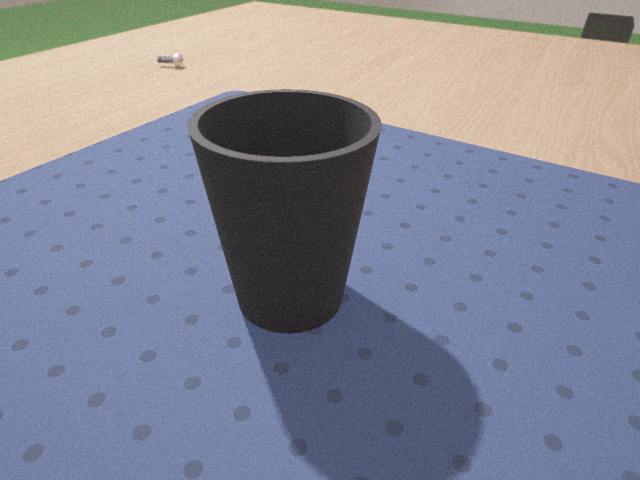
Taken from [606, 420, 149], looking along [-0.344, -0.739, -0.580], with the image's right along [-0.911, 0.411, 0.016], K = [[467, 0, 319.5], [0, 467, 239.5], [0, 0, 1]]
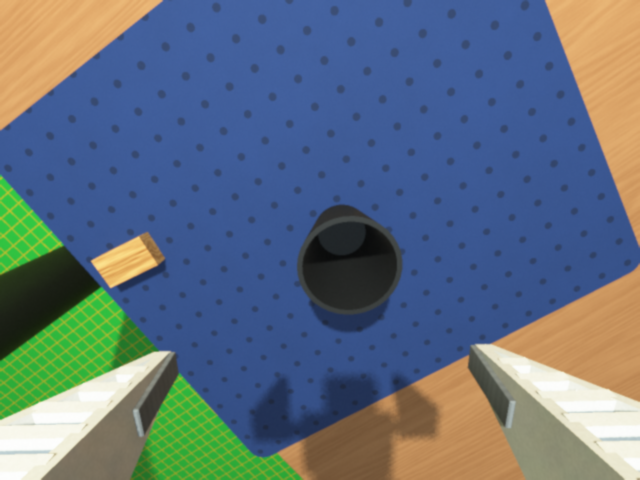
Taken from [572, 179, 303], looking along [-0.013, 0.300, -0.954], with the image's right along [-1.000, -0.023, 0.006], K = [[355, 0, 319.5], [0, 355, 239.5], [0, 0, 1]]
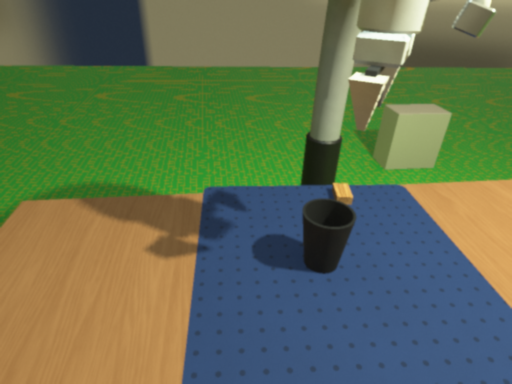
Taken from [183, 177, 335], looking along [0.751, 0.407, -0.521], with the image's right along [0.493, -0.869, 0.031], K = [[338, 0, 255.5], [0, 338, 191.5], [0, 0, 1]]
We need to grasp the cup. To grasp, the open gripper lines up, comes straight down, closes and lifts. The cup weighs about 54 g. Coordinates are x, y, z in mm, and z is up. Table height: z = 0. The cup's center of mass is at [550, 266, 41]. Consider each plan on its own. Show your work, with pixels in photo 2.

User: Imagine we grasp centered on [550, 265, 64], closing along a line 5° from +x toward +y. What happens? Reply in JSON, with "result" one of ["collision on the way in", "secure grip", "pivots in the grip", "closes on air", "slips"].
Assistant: Open fingertips: [287, 259] and [407, 252]
Their height above the table: 64 mm
Way in: clear.
The fingers overlap it by 21 mm from their tips.
Width at the pads: 68 mm
Once gripped, the pads press on it head-on.
Weight: about 54 g
Center of mass: [344, 246], 3 mm horizontally from the middle of where it's gripped
The pads can hold that.
Answer: {"result": "secure grip"}

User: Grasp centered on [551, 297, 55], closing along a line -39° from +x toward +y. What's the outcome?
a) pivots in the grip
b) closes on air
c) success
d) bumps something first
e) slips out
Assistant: Open fingertips: [298, 256] and [382, 322]
Their height above the table: 55 mm
Way in: a finger hits the cup at [299, 267].
Answer: d

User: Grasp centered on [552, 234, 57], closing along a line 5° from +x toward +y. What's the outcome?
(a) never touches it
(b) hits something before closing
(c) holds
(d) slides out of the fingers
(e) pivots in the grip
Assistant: Open fingertips: [285, 214] and [406, 206]
Their height above the table: 57 mm
Way in: clear.
The fingers overlap it by 29 mm from their tips.
They meet a corner or a slope.
That's too steep for friction to hold.
Answer: d

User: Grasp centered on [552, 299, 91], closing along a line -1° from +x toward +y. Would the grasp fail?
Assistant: Open fingertips: [279, 315] and [407, 318]
Their height above the table: 91 mm
Way in: clear.
Between the pads: nothing. They close 6 mm short of it.
Answer: Yes.

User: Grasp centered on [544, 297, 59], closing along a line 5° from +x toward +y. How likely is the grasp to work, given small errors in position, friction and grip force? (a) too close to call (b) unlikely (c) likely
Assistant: Open fingertips: [295, 296] and [408, 288]
Their height above the table: 59 mm
Way in: clear.
The fingers overlap it by 27 mm from their tips.
They meet a corner or a slope.
That's too steep for friction to hold.
Answer: b
